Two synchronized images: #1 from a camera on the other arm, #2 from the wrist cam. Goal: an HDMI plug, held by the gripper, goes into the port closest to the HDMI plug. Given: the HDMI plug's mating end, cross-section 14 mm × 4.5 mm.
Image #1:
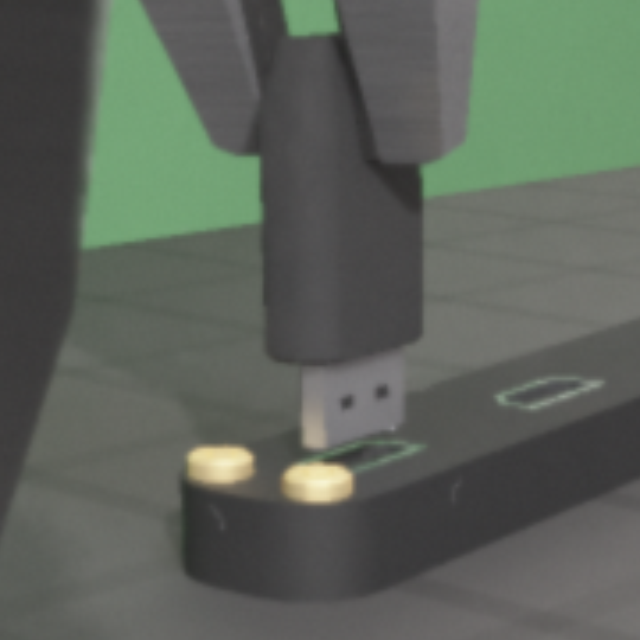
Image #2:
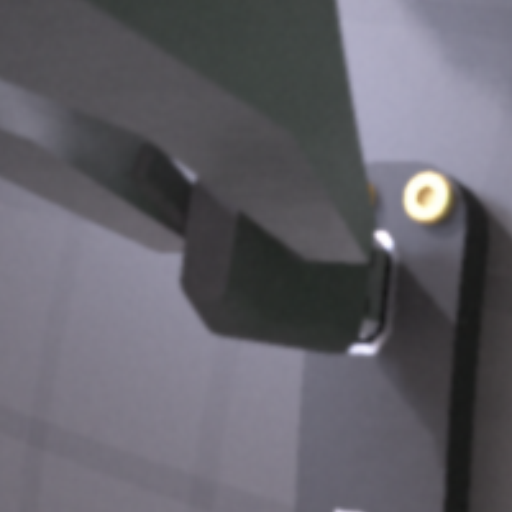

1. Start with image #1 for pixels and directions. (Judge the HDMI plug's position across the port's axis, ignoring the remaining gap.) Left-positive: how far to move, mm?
-0.8 mm
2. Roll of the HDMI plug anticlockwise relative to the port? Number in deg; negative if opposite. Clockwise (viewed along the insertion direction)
-1
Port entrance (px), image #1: [355, 458]
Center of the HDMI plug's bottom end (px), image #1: [347, 435]
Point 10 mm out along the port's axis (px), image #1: [355, 363]
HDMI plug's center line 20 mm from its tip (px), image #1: [343, 239]
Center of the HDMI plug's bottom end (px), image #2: [368, 286]
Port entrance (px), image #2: [372, 292]
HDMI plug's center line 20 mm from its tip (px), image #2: [299, 262]
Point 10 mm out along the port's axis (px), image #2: [339, 282]
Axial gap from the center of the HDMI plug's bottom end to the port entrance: 2.4 mm
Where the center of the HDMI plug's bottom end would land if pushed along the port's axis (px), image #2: [376, 288]
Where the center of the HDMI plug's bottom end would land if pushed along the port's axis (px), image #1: [347, 458]
